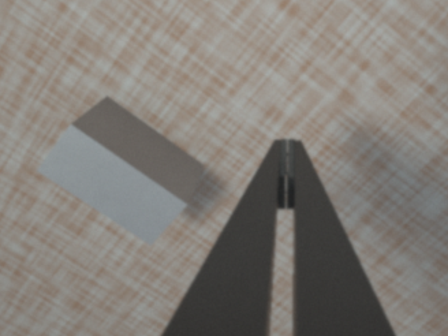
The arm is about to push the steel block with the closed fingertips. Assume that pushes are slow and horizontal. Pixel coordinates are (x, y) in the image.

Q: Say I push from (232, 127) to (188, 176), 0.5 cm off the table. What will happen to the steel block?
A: It slides, and turns clockwise by about 25° (seen from above).
